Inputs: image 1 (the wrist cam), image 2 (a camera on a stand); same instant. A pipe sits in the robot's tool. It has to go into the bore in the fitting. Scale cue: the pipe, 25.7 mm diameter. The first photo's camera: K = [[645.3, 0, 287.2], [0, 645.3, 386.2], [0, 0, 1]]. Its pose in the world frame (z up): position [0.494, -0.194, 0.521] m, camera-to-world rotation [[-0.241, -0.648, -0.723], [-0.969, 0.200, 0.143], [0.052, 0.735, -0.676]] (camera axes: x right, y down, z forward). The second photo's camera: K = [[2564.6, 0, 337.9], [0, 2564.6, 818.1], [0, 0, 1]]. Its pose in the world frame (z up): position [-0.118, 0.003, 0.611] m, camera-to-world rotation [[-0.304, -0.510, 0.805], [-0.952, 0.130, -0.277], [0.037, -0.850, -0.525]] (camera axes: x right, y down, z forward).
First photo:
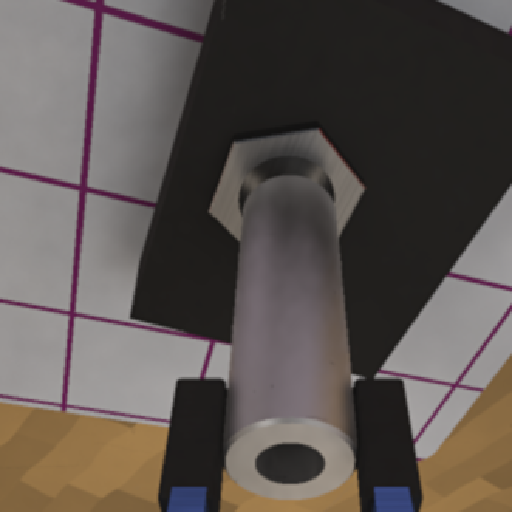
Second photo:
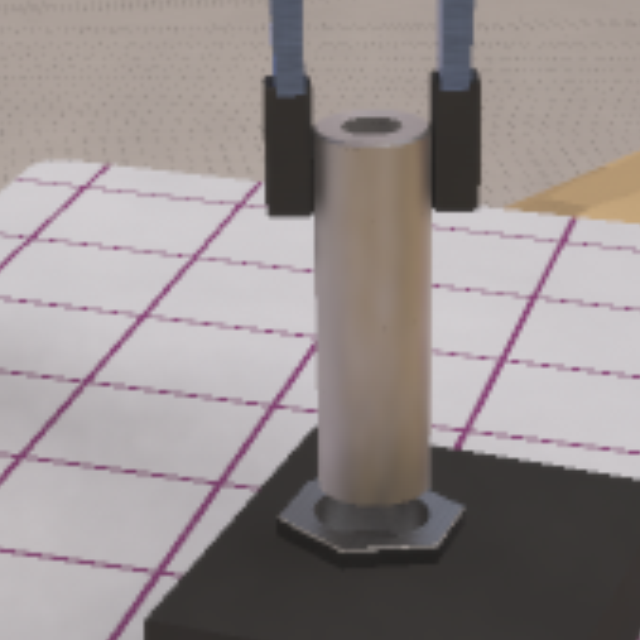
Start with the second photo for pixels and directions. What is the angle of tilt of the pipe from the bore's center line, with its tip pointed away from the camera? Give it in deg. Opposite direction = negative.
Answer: 0.2

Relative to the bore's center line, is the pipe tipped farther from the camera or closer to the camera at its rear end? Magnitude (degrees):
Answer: closer, 0.2 degrees

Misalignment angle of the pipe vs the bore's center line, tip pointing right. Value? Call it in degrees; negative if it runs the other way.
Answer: 3.0

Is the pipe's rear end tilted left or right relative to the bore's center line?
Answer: left

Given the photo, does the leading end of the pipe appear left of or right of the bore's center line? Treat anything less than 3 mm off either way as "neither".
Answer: neither
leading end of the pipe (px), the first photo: [289, 218]
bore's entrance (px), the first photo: [286, 201]
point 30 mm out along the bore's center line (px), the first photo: [292, 265]
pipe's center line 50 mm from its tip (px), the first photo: [289, 343]
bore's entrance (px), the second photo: [371, 511]
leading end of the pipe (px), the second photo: [374, 482]
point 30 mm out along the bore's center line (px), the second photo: [377, 390]
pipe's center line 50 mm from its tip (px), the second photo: [373, 273]
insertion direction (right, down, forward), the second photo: [-0.04, 0.85, 0.53]
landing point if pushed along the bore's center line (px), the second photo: [373, 512]
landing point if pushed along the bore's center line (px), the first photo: [287, 203]

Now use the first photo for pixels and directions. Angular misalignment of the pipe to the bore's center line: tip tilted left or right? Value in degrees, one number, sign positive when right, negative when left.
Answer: 2.9
